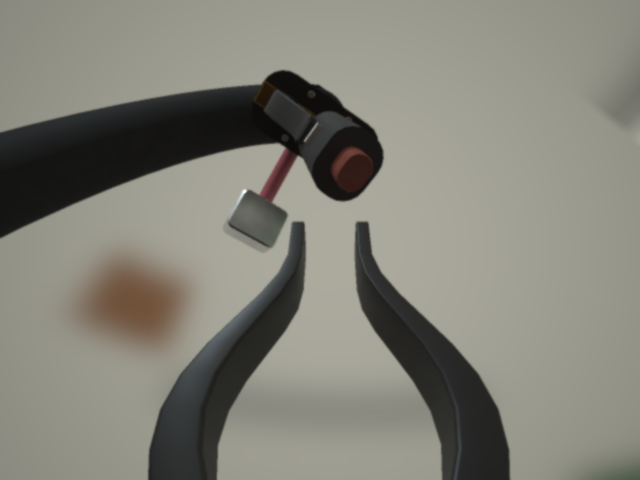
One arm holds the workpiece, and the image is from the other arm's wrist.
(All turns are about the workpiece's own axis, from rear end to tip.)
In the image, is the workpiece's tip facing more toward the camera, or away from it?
Toward
